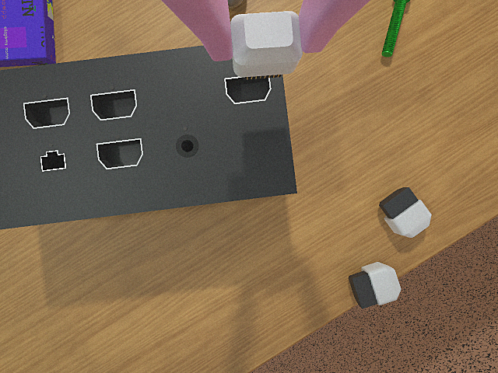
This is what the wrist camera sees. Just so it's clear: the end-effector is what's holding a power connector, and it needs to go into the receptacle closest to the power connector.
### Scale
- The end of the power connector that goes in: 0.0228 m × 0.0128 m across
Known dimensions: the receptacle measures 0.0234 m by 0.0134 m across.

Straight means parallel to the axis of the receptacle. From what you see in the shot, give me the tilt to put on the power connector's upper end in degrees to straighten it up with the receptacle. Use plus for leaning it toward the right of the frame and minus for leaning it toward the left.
-3°
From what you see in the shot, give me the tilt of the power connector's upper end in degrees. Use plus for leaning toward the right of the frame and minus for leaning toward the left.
3°
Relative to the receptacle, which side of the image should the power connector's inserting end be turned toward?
Right
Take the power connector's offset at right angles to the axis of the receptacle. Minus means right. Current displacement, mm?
-5.7 mm
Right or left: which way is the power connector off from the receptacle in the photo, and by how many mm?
Right, 5.7 mm
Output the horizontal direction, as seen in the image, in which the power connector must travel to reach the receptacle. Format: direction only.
left
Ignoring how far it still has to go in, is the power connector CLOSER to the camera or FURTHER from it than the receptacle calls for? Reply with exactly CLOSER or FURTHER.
FURTHER
